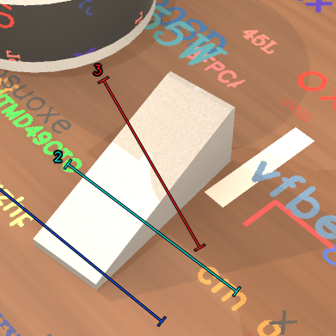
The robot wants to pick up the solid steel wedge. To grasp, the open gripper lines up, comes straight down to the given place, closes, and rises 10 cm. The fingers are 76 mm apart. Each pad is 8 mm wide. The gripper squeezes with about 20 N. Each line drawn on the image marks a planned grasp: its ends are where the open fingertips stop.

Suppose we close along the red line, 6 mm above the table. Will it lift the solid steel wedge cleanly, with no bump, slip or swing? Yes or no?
Yes
